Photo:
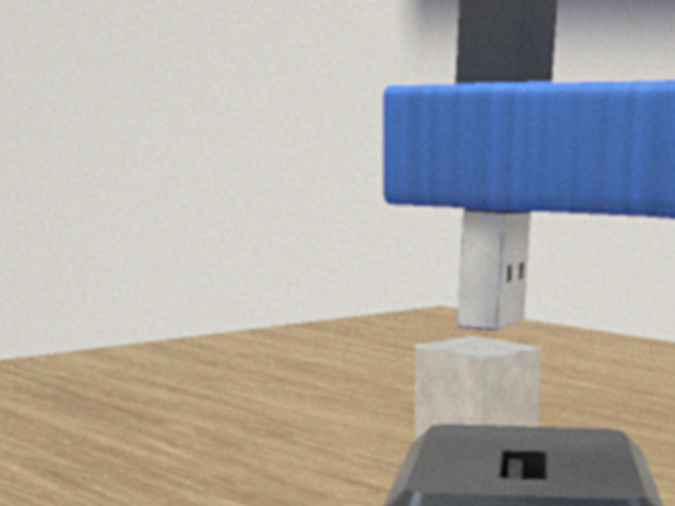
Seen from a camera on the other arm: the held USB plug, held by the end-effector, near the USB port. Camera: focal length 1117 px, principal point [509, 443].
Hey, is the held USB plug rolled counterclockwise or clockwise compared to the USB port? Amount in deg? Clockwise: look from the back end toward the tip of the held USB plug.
13° clockwise
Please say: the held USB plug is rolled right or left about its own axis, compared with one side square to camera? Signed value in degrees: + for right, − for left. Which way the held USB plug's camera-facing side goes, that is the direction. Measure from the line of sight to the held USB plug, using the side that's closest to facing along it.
-14
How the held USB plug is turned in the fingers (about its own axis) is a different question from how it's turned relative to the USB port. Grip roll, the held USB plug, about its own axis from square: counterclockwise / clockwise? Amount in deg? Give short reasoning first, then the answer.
Across its tip, its midline runs from [471, 321] to [512, 325]
Square in the fingers, that would run from [473, 321] to [510, 326]
So it's rolled about 13° counterclockwise
So: 13° counterclockwise
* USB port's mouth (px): [523, 464]
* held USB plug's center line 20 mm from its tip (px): [503, 131]
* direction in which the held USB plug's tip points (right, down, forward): [-0.06, 0.97, 0.22]
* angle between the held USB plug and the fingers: 89°
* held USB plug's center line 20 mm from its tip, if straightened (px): [496, 131]
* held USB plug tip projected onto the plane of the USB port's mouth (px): [488, 463]
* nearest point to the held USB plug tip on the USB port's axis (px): [527, 324]
